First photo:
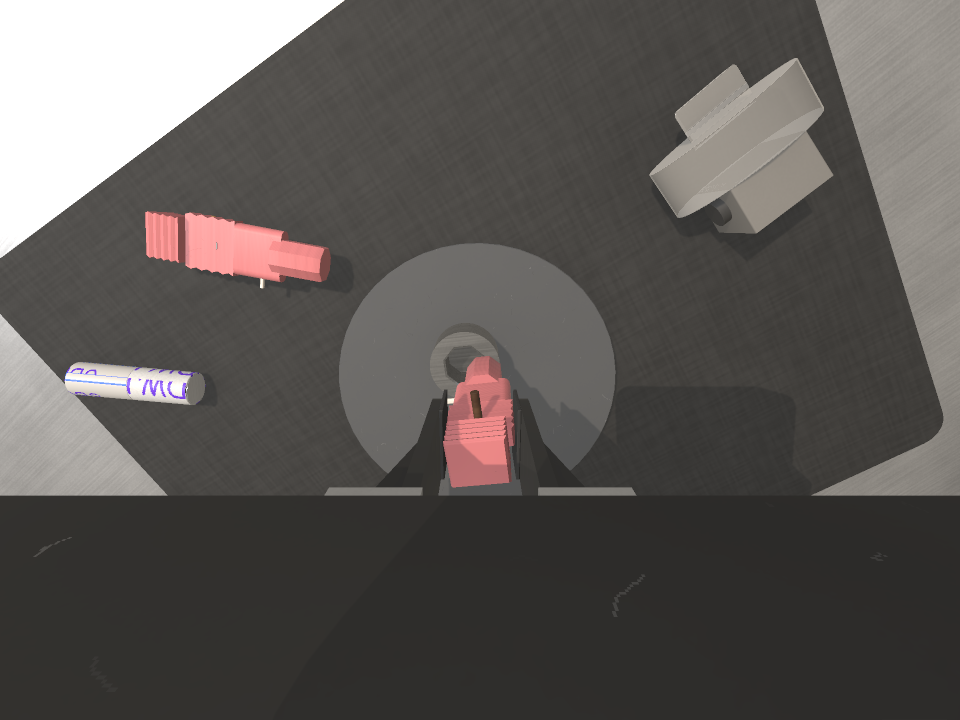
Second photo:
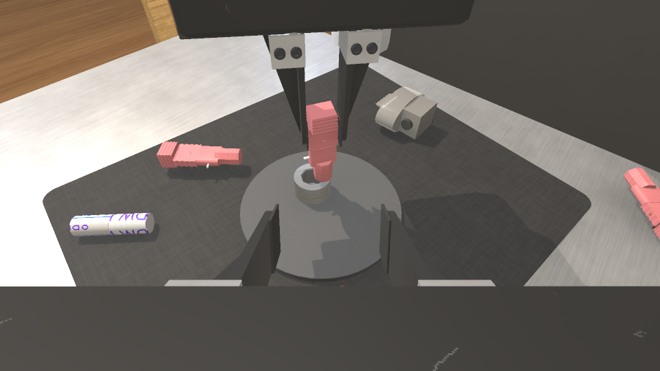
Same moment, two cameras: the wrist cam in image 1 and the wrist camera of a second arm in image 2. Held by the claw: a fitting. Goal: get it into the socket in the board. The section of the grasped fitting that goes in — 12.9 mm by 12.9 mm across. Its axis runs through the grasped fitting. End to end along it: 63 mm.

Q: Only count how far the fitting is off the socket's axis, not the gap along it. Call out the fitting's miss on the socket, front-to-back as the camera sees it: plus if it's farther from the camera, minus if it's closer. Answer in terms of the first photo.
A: +1 mm
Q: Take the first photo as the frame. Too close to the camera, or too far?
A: Too far.
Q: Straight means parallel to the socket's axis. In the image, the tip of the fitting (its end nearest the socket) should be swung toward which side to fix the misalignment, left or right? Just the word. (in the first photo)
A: left
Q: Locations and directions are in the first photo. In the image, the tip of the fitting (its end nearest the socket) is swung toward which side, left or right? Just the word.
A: right
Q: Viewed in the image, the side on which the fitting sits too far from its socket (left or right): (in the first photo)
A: Right
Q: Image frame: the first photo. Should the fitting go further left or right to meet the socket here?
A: left
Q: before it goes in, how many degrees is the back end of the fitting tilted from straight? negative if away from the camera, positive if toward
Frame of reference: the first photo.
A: -5°
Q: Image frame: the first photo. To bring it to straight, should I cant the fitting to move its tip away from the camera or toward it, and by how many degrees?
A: Tip away from the camera, 5°
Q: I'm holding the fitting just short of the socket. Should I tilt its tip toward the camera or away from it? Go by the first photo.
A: Away from the camera.
